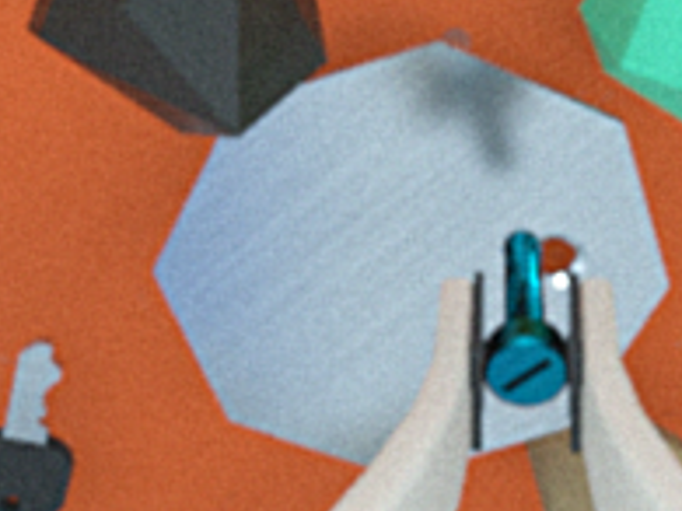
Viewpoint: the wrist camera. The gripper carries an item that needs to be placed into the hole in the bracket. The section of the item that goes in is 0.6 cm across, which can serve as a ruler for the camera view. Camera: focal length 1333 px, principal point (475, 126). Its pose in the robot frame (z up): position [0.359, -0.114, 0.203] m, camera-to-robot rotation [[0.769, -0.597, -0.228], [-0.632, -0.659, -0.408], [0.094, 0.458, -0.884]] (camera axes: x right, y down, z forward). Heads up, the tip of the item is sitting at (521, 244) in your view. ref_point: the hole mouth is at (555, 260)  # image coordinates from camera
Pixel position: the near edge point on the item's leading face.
(517, 228)
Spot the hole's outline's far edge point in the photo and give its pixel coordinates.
(559, 278)
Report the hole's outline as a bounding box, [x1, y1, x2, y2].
[532, 241, 577, 279]
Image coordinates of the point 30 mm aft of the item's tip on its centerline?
(526, 366)
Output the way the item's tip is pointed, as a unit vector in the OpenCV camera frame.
[0.01, -0.45, 0.89]
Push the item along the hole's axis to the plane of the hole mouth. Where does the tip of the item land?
(511, 200)
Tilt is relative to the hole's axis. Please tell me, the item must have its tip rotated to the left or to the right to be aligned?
To the left.
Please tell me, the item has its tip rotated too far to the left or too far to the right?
Too far to the right.
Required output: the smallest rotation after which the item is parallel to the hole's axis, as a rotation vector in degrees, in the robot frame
[4, 4, 0]
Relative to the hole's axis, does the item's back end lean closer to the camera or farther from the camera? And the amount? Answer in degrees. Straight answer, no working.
Closer, 2°
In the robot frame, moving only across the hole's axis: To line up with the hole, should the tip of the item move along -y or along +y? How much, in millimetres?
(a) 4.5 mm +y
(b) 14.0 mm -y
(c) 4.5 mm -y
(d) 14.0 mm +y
b
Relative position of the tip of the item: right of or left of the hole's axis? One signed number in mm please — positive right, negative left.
-4.5
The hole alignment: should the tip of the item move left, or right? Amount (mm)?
Right, 4.5 mm
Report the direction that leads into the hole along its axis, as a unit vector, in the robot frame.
[0.00, 0.00, -1.00]
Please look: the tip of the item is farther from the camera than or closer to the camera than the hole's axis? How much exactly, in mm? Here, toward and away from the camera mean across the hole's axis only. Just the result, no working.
Closer, 13.4 mm
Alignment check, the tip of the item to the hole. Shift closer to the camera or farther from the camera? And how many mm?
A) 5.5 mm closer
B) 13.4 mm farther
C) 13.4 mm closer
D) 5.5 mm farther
B
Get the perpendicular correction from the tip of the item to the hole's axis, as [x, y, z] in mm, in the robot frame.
[-1.9, -14.0, 0.0]
